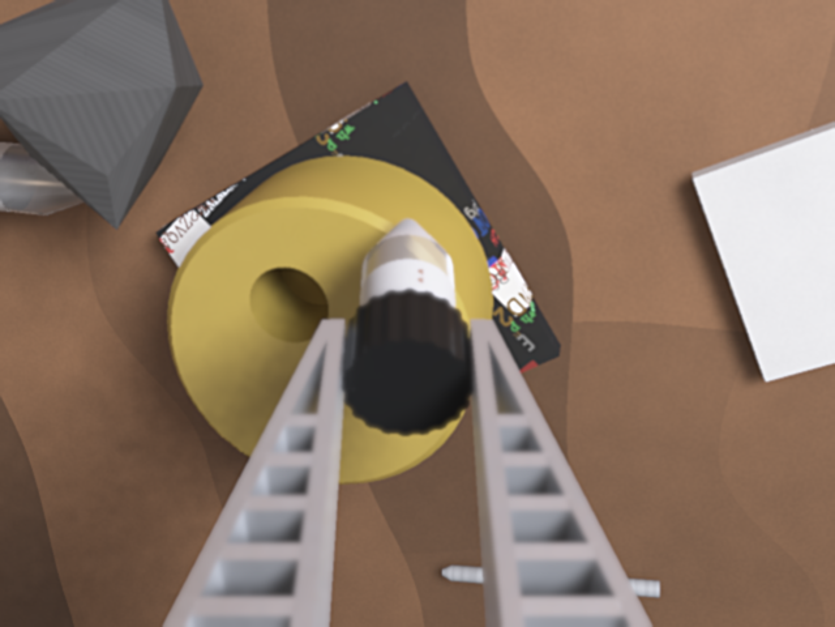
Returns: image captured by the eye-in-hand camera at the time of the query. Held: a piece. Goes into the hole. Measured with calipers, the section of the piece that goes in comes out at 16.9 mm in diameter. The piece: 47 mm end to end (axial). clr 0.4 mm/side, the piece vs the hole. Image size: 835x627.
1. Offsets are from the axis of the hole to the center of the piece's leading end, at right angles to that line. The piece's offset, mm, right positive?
26.0 mm
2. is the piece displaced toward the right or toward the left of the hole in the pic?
toward the right
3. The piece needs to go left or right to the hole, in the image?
Left
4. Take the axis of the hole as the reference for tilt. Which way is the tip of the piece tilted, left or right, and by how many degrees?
Left, 11 degrees
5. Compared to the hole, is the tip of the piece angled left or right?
Left.
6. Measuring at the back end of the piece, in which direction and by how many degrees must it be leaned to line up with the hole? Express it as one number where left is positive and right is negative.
+11°
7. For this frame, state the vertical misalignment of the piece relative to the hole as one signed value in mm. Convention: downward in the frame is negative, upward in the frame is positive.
+19.6 mm
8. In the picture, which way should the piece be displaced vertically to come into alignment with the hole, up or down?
Down
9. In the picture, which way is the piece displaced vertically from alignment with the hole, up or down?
Up
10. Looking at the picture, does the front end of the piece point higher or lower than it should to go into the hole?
higher
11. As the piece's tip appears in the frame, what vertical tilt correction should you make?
Tip tilted down
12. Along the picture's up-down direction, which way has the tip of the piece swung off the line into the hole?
Upward
